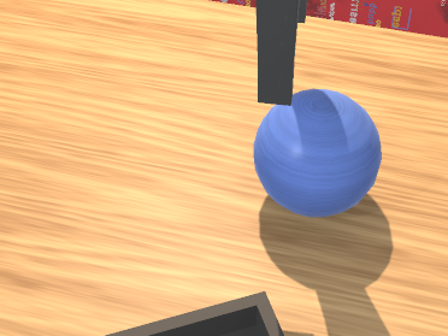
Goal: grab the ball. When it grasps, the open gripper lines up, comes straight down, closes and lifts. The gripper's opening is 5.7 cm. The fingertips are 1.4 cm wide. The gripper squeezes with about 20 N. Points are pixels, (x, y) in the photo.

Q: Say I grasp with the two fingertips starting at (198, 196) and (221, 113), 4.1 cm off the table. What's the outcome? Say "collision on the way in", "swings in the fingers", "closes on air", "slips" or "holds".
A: closes on air
